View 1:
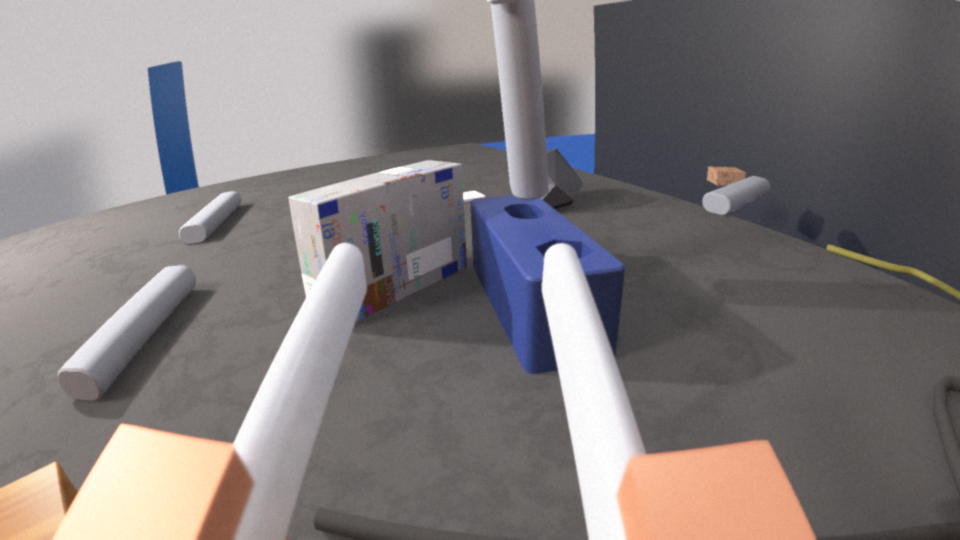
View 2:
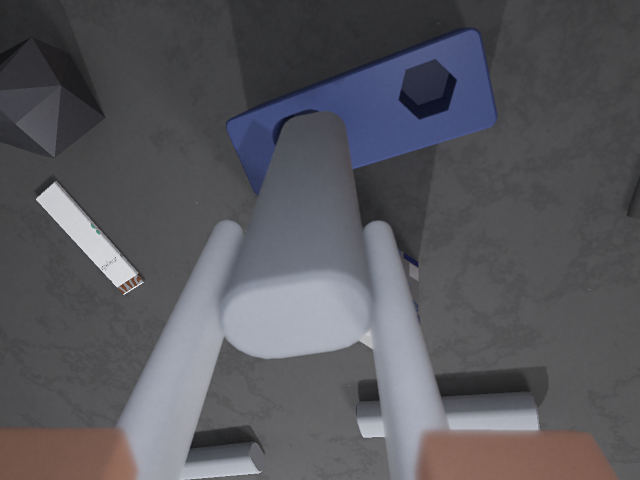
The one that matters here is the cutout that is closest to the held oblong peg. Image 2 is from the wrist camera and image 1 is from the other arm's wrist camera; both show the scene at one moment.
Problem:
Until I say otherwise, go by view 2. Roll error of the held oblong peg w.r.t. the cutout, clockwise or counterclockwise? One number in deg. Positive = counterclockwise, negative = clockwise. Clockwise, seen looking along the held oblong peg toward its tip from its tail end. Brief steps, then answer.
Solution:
Across its tip, its midline runs from [284, 140] to [343, 128]
Matched to the cutout, that would run from [286, 144] to [341, 123]
So it's rolled about 9° clockwise
Final answer: -9
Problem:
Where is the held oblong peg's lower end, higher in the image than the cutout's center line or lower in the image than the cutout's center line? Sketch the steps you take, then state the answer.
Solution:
Tip at [313, 134], cutout at [301, 133]
Gap along the axis ≈ 14.4 mm
Pushed straight in, it lands at [320, 127]
Its miss has a component of 7.1 px toward the top of the picture
Scale that way ≈ 2.2 px/mm
Offset = 7.1 / 2.2 = 3.2 mm
Final answer: higher
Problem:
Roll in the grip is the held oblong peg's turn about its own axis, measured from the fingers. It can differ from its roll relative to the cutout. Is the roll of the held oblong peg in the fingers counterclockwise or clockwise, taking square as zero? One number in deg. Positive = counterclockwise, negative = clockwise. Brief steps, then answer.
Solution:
Across its tip, its midline runs from [284, 140] to [343, 128]
Square in the fingers, that would run from [283, 134] to [343, 134]
So it's rolled about 11° counterclockwise
Final answer: 11
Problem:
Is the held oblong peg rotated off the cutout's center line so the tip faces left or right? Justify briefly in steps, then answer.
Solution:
Tip at [313, 134]
50 mm back along its center line: [309, 176]
If it were straight, that would be at [281, 168]
The difference has a component of 27.2 px right
At about 3.03 px/mm, that's 27.2 / 3.03 = 9.0 mm
Its tail end leans asin(9.0 / 50) = 10° that way, so its tip points left
Final answer: left
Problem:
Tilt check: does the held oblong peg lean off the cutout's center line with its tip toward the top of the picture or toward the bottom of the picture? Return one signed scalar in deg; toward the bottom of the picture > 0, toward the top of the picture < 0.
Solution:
-3
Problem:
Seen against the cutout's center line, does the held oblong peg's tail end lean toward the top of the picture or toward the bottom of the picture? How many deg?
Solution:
3° down
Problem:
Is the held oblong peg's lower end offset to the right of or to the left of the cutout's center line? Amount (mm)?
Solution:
8.8 mm right
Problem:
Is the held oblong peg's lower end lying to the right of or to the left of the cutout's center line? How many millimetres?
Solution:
8.8 mm right
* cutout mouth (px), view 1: [524, 211]
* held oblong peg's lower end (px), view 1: [529, 188]
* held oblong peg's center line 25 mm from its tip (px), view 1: [525, 141]
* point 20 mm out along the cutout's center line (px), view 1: [523, 173]
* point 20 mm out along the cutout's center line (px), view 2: [290, 144]
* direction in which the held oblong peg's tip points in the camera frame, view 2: [0.01, -0.49, 0.87]
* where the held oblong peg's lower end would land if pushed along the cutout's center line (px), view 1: [529, 216]
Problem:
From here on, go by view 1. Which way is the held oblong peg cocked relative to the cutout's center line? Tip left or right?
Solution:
right
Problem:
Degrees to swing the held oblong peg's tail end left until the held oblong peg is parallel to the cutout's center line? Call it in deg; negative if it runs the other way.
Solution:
-3
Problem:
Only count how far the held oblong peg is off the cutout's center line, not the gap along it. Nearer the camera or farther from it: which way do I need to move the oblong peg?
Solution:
Farther from it.
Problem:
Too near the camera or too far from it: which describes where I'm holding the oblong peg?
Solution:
Too near the camera.
